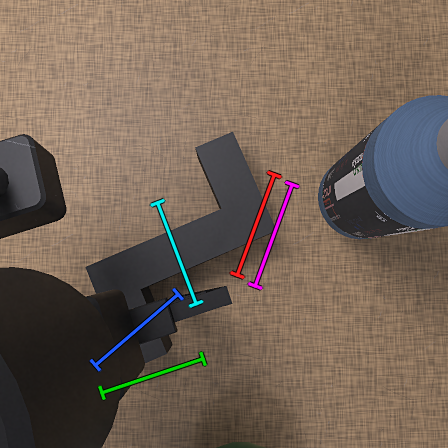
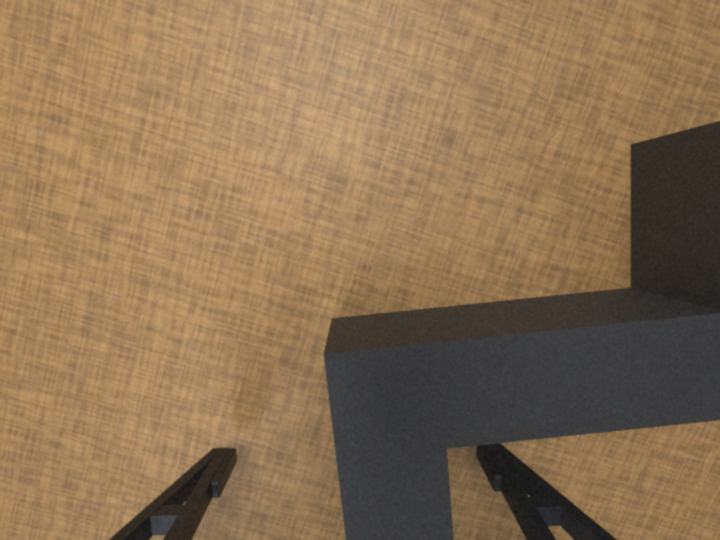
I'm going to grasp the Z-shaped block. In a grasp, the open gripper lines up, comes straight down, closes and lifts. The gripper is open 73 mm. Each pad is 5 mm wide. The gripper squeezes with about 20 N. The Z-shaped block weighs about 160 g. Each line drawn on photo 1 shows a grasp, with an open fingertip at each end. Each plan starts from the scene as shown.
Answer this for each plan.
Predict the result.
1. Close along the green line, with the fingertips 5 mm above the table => The fingers miss it, and close on air.
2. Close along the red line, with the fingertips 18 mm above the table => It slips out as the fingers close.
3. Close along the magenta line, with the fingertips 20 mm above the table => It slips out as the fingers close.
